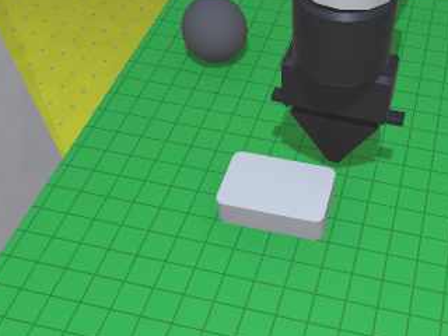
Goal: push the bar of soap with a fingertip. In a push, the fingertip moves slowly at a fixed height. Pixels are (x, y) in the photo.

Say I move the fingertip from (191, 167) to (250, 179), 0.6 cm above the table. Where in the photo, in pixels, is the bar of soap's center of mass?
(277, 194)

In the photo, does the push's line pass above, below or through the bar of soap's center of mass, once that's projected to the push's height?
Above it

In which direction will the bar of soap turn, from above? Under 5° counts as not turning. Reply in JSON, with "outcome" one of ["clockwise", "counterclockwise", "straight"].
{"outcome": "clockwise"}
